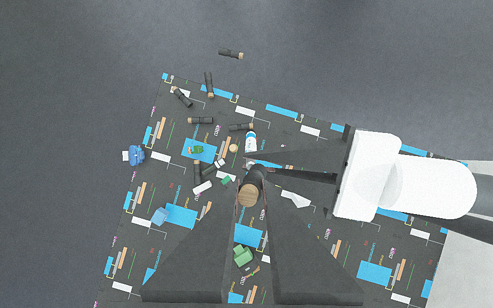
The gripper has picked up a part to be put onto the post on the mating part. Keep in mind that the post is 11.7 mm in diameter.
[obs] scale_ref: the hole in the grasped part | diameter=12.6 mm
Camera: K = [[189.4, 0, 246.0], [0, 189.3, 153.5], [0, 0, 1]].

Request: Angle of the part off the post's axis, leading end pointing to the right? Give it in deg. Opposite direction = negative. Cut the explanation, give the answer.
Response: 9
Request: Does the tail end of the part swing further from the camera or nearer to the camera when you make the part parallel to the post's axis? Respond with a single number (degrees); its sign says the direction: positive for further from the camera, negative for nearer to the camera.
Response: 9
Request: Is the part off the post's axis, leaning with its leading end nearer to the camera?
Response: No
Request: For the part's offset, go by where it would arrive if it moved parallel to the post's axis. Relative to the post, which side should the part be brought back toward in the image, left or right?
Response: Left
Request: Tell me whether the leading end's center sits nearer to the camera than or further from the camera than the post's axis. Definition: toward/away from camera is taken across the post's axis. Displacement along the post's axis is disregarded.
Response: Further
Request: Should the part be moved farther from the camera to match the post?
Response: No
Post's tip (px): [250, 166]
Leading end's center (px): [258, 171]
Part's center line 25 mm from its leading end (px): [254, 179]
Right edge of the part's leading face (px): [266, 171]
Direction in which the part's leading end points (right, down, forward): [0.19, -0.22, 0.96]
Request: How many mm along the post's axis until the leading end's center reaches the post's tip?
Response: Can't tell exactly from this far: roughly 0 to 9 mm. A closer look would settle it.
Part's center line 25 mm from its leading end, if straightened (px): [259, 182]
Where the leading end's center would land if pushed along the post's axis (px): [258, 170]
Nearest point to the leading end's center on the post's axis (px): [250, 167]
